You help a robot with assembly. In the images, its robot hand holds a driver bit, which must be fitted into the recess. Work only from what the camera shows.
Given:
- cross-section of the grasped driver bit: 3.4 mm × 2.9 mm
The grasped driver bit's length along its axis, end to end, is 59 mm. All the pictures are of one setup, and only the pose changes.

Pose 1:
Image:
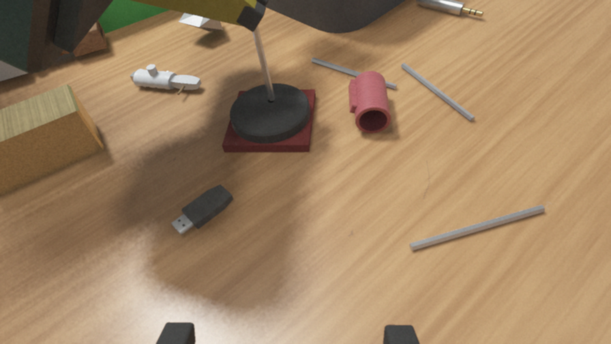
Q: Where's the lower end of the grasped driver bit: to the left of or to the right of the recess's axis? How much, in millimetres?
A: Right, 0.8 mm
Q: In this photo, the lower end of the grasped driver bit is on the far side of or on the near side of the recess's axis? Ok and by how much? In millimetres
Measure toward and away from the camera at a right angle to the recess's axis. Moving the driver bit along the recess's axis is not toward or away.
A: Near side, 1.0 mm
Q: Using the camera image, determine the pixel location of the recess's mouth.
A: [271, 100]

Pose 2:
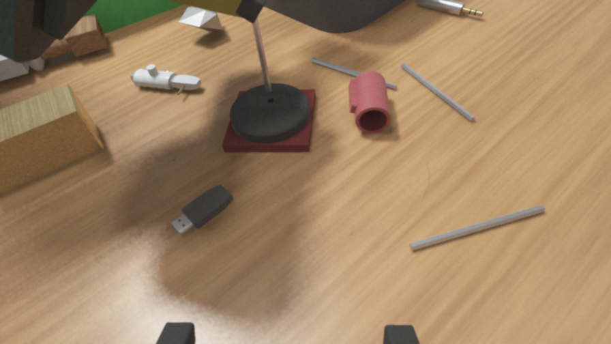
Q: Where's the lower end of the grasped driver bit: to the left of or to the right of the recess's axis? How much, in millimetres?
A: 0.0 mm
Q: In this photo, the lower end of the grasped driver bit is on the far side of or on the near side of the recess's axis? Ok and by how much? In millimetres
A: 0.0 mm
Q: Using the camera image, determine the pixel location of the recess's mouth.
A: [271, 100]

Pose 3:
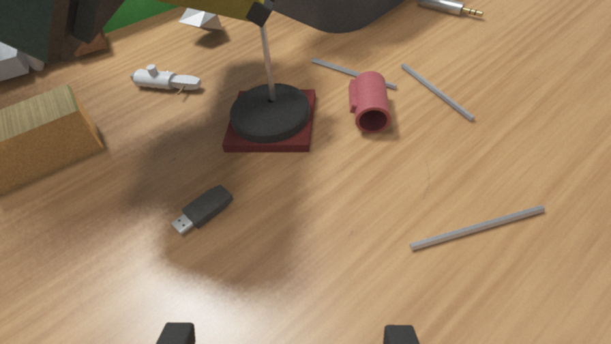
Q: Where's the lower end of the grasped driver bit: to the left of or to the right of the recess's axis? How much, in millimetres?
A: Right, 1.3 mm
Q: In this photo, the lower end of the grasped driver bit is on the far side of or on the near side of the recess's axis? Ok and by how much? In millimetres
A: Far side, 0.1 mm
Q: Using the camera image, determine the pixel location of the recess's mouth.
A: [271, 100]

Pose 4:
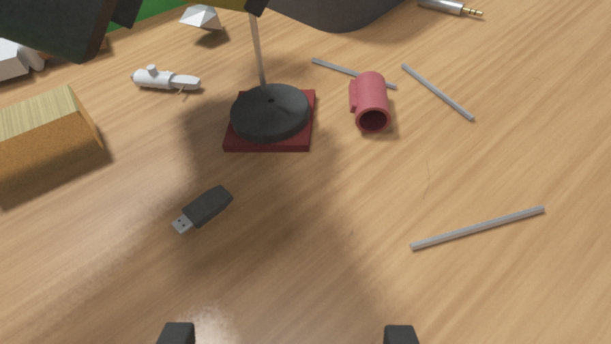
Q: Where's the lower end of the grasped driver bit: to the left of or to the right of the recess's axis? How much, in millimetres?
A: Left, 2.3 mm
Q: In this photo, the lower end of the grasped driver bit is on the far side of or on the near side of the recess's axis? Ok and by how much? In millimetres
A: Far side, 0.7 mm
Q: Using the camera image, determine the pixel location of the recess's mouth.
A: [271, 100]

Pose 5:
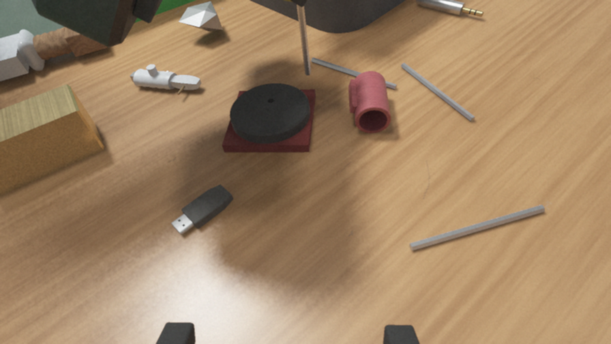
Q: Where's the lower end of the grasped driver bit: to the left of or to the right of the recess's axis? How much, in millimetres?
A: Right, 22.1 mm
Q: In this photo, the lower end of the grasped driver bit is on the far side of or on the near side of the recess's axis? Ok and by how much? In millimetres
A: Far side, 11.6 mm
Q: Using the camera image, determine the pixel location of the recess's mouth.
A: [271, 100]

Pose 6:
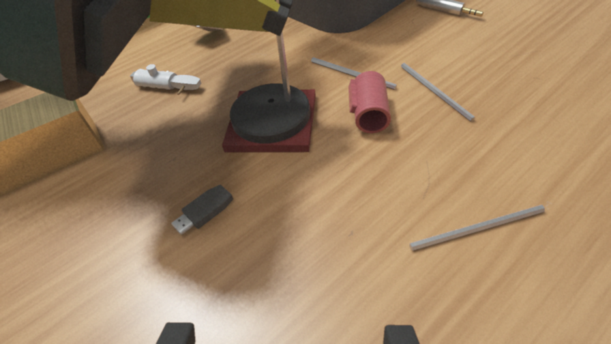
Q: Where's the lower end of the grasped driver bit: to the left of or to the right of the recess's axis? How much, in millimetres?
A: Right, 9.1 mm
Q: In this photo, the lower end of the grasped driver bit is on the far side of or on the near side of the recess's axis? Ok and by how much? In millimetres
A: Near side, 2.5 mm
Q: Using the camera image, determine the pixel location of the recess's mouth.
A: [271, 100]

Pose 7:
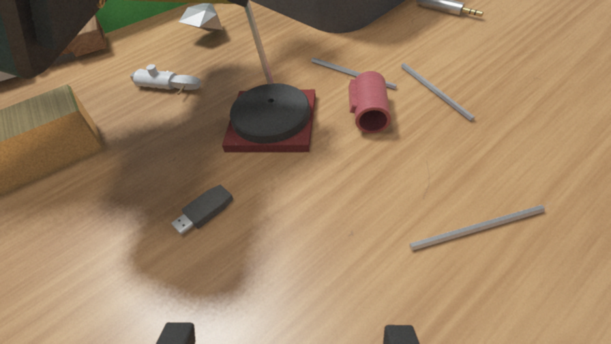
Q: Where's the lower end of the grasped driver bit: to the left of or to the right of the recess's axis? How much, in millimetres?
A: Right, 1.6 mm
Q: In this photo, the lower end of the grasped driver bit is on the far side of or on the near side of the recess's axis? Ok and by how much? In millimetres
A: Near side, 1.8 mm
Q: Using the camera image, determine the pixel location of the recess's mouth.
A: [271, 100]

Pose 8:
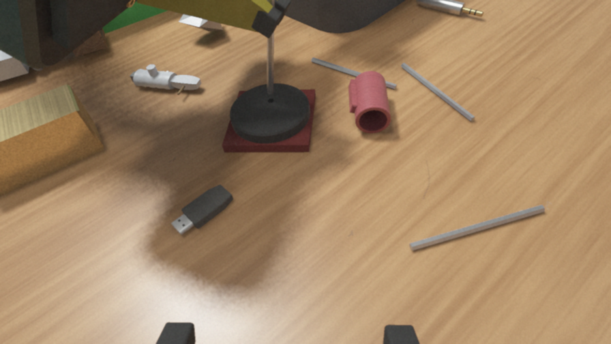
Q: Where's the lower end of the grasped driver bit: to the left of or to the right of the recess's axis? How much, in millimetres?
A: Right, 0.5 mm
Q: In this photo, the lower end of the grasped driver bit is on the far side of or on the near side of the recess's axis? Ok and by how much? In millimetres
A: Far side, 1.2 mm
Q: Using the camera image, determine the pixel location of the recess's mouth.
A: [271, 100]
